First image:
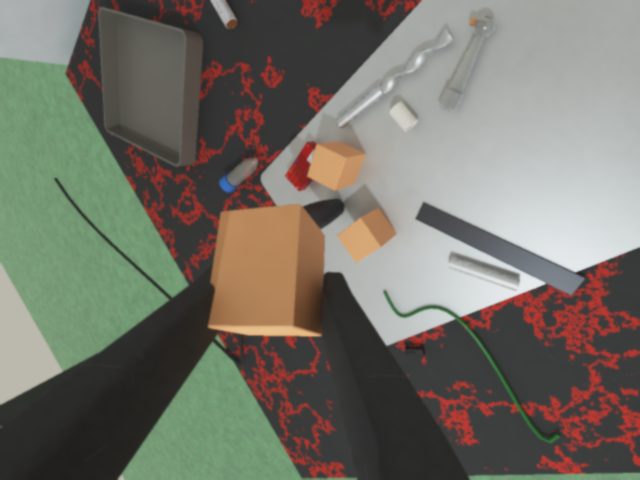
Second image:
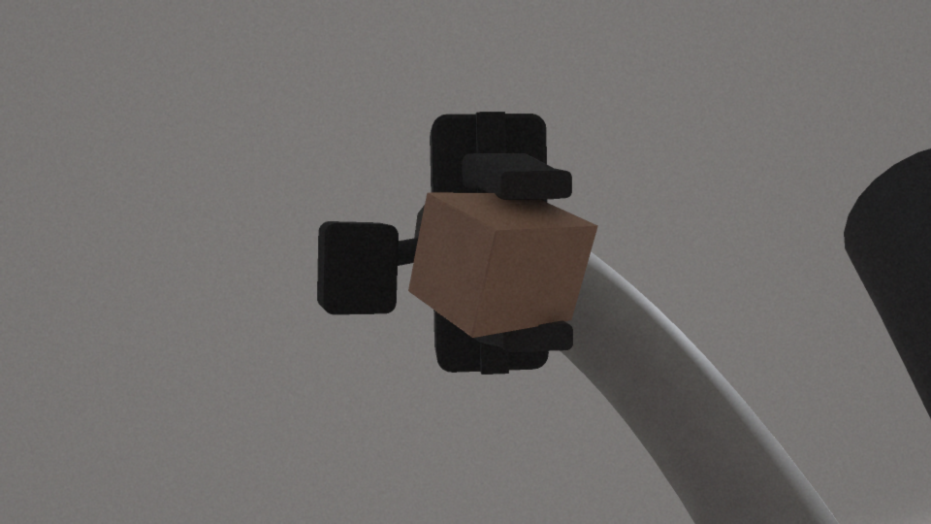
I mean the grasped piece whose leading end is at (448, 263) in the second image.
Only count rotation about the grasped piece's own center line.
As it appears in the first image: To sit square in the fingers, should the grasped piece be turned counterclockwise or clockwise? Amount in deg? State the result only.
20° clockwise
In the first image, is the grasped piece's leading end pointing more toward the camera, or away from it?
away
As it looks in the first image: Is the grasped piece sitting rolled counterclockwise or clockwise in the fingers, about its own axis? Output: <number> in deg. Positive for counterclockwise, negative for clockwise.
20
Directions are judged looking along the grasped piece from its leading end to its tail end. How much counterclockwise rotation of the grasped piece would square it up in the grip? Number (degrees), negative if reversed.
20
